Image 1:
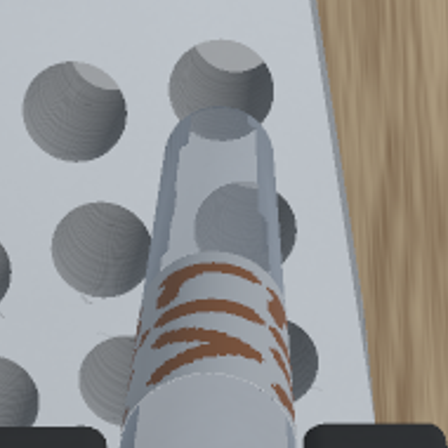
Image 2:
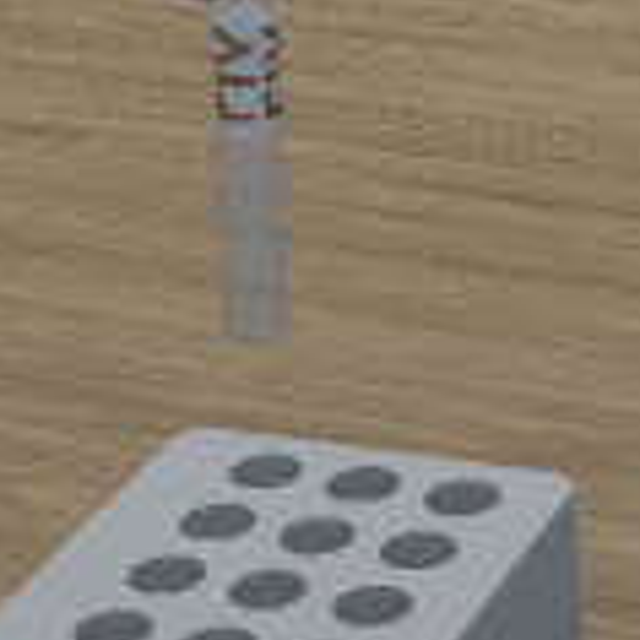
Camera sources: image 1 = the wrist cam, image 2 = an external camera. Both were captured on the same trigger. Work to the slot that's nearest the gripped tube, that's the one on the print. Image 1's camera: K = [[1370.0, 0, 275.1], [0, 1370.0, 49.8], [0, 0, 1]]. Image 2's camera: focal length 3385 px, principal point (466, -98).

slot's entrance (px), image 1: (221, 90)
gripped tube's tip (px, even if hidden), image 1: (219, 154)
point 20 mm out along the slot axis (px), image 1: (208, 146)
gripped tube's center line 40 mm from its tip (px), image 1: (211, 362)
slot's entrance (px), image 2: (266, 471)
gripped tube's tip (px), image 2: (256, 333)
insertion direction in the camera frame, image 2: [0.07, 0.95, 0.31]
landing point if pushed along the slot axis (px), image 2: (270, 468)
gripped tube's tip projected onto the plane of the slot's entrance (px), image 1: (231, 90)
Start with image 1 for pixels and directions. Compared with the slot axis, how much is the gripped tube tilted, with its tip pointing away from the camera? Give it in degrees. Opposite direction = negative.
-1
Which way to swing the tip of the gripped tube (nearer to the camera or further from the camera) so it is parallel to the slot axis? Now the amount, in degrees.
further, 1°
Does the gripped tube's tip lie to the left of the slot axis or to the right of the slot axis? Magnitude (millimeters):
right, 1.1 mm
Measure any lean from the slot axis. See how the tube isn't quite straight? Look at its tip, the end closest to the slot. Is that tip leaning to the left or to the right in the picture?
Left
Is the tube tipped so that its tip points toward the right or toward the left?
Its tip points toward the left.
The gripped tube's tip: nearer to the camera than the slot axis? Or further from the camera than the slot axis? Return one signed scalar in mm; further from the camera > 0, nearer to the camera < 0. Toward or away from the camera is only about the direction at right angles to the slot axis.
-0.3
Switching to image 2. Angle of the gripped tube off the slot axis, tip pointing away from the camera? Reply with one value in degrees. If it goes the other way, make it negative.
-1
